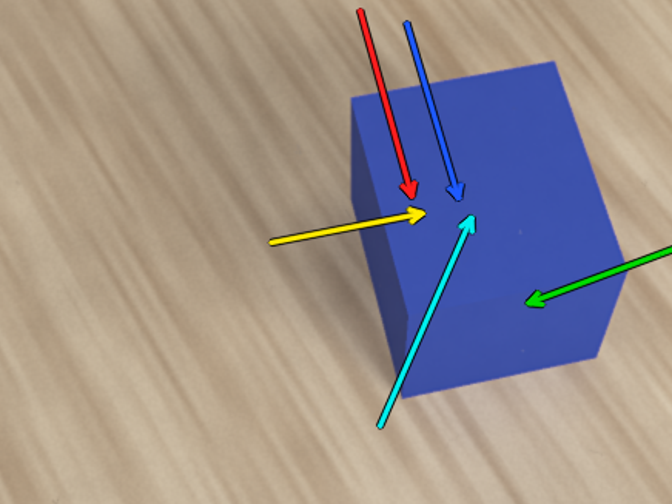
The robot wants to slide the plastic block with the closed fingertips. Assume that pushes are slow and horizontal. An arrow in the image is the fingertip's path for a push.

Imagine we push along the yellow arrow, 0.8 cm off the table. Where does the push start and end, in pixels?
From (271, 242) to (422, 213)

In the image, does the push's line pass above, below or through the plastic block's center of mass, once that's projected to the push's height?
Above it

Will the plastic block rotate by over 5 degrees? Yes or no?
Yes
